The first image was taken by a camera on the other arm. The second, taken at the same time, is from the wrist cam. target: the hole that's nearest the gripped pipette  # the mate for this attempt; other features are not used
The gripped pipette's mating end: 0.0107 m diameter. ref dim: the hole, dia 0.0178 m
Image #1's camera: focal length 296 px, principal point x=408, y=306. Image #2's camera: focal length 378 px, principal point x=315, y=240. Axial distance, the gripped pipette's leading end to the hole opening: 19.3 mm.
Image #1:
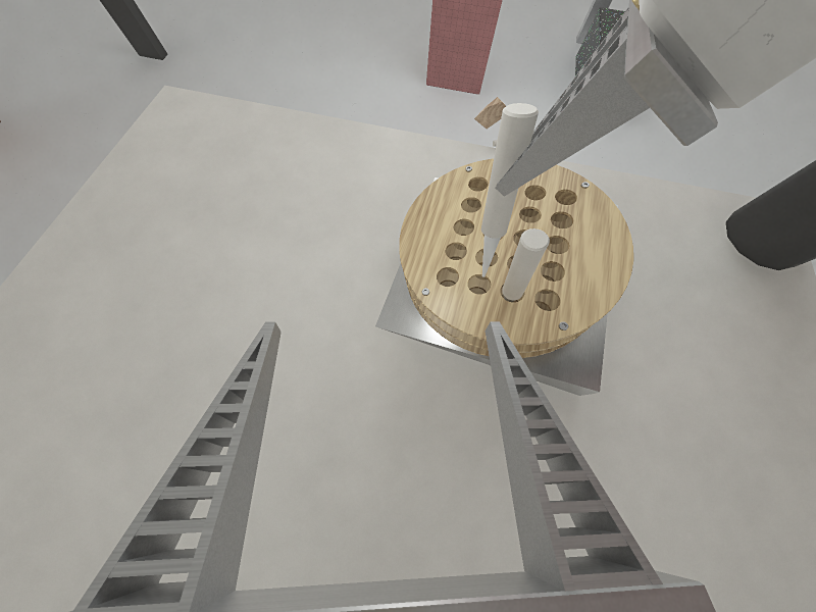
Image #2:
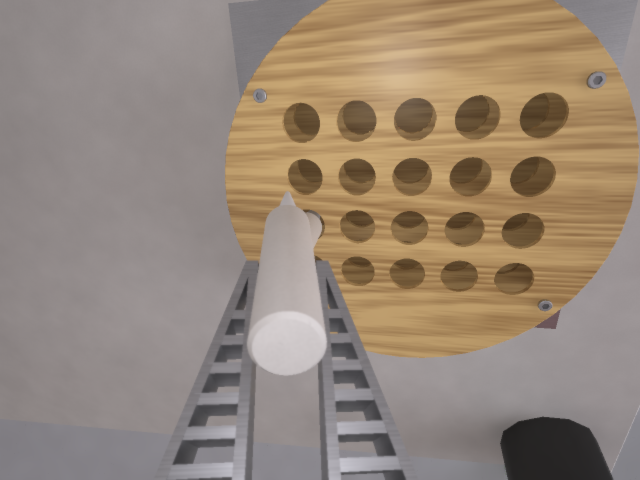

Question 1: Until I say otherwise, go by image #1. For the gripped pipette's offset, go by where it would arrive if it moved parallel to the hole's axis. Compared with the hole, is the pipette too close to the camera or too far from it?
Too close
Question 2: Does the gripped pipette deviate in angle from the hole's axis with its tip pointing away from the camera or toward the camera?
toward
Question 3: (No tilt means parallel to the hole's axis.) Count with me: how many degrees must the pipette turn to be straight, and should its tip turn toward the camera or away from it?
15 degrees, away from the camera.
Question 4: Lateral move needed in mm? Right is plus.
-2.0 mm
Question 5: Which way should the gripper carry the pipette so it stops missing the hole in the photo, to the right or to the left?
It should carry it to the left.
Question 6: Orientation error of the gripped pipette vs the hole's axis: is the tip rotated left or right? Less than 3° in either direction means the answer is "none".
none
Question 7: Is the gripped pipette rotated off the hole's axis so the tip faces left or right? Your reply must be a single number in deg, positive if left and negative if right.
1
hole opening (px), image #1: x=479, y=284
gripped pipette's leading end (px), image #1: x=483, y=275
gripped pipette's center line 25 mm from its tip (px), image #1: x=489, y=248
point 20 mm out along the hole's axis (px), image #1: x=481, y=270
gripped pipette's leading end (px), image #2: x=287, y=193
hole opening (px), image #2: x=304, y=177
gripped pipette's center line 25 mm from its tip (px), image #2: x=287, y=212
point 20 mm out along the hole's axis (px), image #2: x=294, y=189
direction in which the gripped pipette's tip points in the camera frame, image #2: [-0.07, -0.40, 0.92]
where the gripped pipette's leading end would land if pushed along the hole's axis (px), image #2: x=298, y=181
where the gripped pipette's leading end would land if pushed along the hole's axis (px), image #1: x=480, y=288
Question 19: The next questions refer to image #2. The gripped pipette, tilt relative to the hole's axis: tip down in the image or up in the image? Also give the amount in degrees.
down, 1°
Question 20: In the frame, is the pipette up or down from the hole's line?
It's down from the line in the frame.
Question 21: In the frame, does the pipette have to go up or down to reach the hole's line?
It has to go up in the frame.
